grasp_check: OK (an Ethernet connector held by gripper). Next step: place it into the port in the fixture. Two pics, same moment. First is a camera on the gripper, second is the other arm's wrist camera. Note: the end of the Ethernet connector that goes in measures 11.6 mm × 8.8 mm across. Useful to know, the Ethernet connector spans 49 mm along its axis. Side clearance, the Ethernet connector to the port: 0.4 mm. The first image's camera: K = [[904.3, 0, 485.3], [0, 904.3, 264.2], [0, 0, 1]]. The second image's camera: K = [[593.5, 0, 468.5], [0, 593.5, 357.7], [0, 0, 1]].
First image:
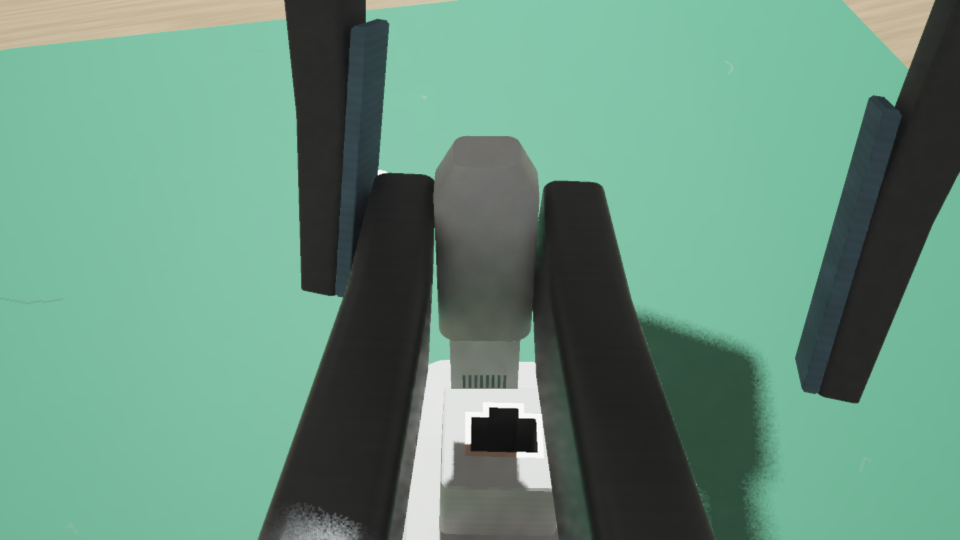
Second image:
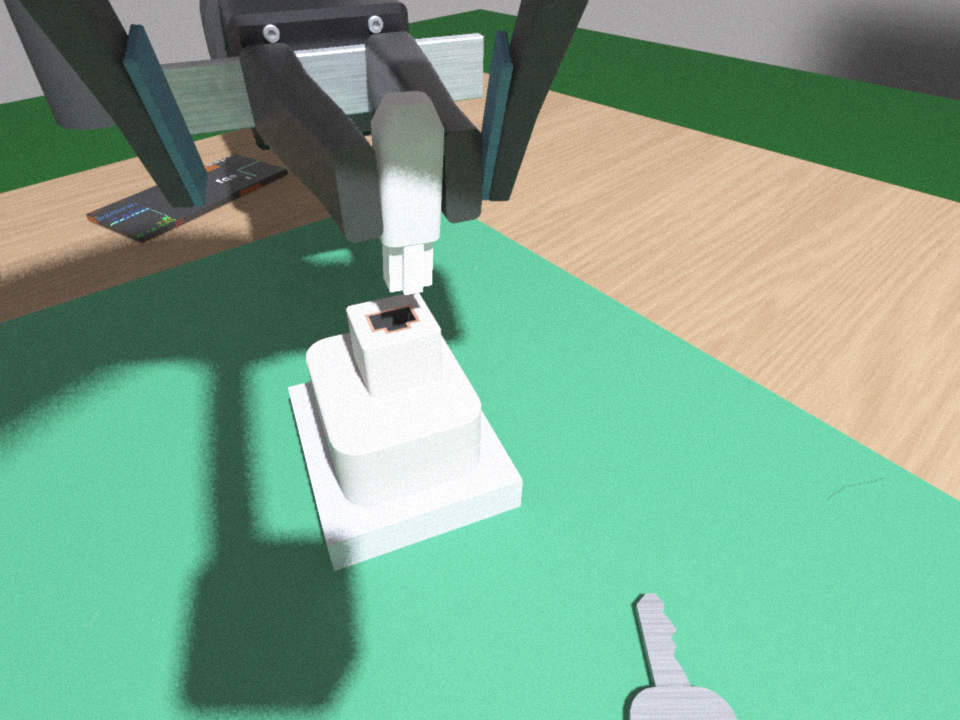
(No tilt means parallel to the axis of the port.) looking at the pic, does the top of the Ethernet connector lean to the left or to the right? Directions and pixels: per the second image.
right

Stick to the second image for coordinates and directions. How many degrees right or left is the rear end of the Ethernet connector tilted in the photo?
4° right.

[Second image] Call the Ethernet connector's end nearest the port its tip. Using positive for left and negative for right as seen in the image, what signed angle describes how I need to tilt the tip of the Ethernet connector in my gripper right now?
-4°

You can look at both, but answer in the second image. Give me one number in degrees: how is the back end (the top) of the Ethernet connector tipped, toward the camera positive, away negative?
+4°

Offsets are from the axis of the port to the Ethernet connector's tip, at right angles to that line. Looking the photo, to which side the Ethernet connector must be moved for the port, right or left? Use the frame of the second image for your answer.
Left

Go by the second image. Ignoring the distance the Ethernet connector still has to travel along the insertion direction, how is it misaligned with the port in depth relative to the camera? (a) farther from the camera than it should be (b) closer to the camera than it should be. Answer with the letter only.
b
